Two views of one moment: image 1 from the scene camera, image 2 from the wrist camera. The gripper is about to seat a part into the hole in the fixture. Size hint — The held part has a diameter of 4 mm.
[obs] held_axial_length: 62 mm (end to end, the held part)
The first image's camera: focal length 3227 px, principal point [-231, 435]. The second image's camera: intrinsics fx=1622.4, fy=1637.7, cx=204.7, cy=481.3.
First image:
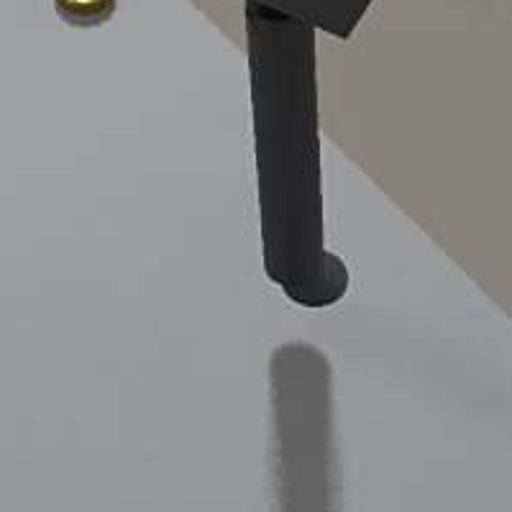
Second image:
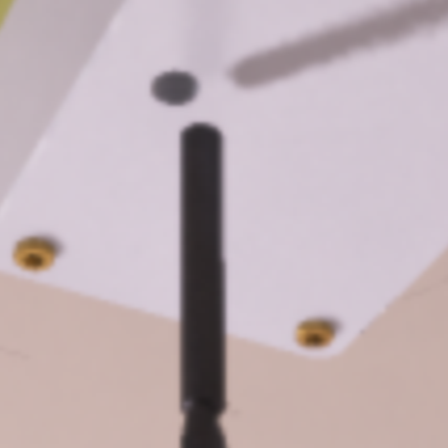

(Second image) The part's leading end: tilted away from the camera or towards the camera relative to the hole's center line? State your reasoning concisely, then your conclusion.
If it were straight, the part would be seen about 49° from end-on
It's seen about 55° from end-on
Its tail end leans 55 - 49 = 6° away from the camera, so its leading end points towards the camera
Answer: Towards
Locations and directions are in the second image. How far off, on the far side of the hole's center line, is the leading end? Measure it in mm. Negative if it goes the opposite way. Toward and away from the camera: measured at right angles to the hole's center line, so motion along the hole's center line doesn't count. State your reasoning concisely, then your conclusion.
The second image: leading end at [201, 132], hole at [175, 88]
The first image: leading end at [294, 265], hole at [314, 277]
Let g be the gap along the axis, d the offset away from the second image's camera, and s the offset to the right in the second image
s ≈ 2.4 mm
In the second image it looks 3.9 mm out along the axis: 0.74 g + 0.67 d - 0.01 s = 3.9
In the first image it looks -1.4 mm across the axis (right is positive): -0.95 d - 0.31 s = -1.4
Solving: g = 4.7 mm, d = 0.7 mm
Answer: 0.7
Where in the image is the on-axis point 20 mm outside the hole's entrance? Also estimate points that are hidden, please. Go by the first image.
[333, 111]
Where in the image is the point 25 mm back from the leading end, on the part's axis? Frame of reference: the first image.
[280, 33]
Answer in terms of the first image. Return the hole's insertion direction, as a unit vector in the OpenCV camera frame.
[0.09, 0.48, 0.87]
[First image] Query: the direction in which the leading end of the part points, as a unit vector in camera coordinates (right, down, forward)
[0.17, 0.51, 0.84]
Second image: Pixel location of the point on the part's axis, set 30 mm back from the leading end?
[203, 433]
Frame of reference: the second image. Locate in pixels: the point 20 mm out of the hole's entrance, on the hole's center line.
[174, 265]
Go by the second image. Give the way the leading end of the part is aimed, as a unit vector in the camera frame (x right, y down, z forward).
[-0.01, -0.92, 0.40]
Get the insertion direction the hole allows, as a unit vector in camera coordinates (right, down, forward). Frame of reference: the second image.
[-0.01, -0.88, 0.48]
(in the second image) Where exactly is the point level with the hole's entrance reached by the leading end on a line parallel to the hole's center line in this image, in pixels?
[200, 93]
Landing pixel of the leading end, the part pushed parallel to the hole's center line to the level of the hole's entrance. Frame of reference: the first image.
[290, 301]
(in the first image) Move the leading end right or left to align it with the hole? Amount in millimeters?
Right, 1.4 mm
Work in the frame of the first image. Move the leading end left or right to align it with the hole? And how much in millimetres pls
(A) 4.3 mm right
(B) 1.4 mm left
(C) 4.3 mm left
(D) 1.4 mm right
D
